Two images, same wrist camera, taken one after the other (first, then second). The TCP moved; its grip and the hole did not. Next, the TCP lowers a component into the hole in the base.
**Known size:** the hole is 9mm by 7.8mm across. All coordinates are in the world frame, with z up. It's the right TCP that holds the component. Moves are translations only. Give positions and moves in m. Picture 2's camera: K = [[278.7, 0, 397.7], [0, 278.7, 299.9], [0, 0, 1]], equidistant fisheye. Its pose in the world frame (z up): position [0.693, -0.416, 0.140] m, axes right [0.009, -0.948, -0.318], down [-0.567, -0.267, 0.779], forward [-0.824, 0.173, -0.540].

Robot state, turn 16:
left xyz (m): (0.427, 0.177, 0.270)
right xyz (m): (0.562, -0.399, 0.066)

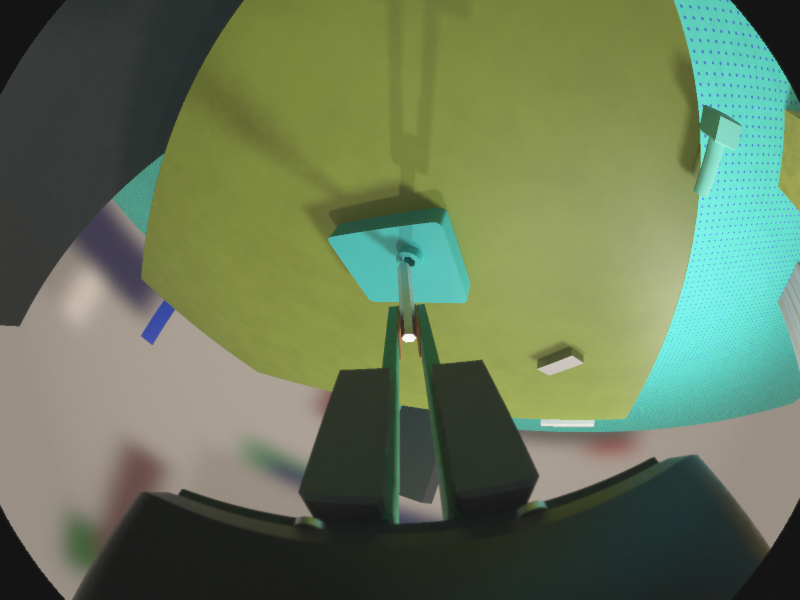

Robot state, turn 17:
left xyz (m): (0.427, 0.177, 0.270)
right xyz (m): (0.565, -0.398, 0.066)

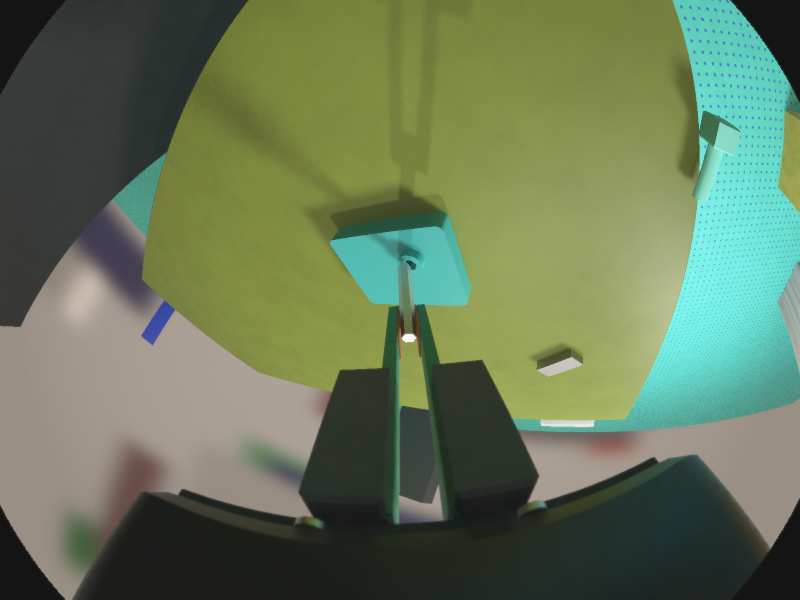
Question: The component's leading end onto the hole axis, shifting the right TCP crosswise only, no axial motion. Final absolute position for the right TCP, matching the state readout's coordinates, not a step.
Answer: (0.564, -0.401, 0.066)
